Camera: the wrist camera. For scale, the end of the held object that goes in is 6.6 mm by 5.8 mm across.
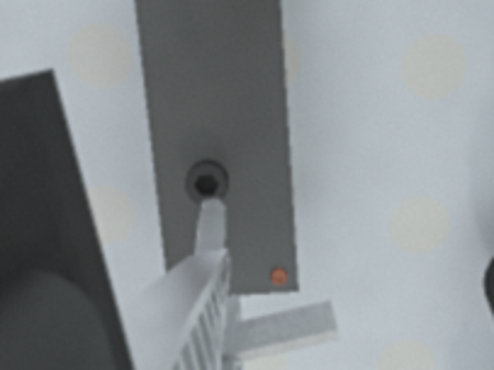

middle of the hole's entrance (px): (206, 185)
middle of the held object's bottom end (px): (212, 209)
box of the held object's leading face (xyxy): [200, 197, 225, 221]
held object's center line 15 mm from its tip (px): (210, 232)
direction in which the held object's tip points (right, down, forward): [-0.04, -0.34, 0.94]
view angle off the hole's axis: 16.5°
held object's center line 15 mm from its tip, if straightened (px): (208, 229)
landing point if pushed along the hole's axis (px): (216, 191)
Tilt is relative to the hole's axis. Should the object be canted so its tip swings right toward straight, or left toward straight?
Right
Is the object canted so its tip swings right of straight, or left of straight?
Left
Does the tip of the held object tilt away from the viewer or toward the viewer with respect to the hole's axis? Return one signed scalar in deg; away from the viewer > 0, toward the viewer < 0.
-2.7
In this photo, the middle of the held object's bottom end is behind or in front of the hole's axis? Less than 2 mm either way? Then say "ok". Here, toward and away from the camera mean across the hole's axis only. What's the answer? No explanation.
ok
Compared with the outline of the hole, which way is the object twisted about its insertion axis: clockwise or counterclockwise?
It's twisted counterclockwise.
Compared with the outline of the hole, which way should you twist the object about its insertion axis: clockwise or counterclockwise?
Twist it clockwise.
